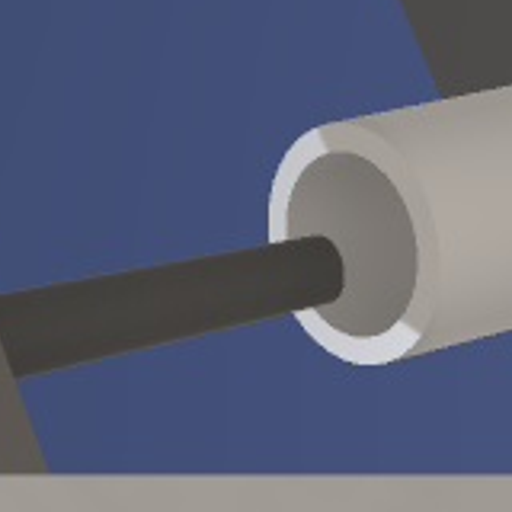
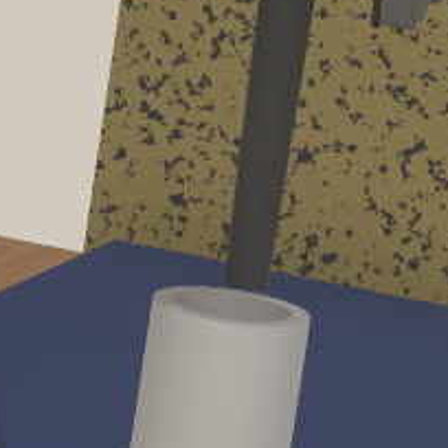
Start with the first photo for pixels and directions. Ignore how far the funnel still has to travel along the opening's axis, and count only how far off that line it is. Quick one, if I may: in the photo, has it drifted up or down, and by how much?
Down, 1.6 mm
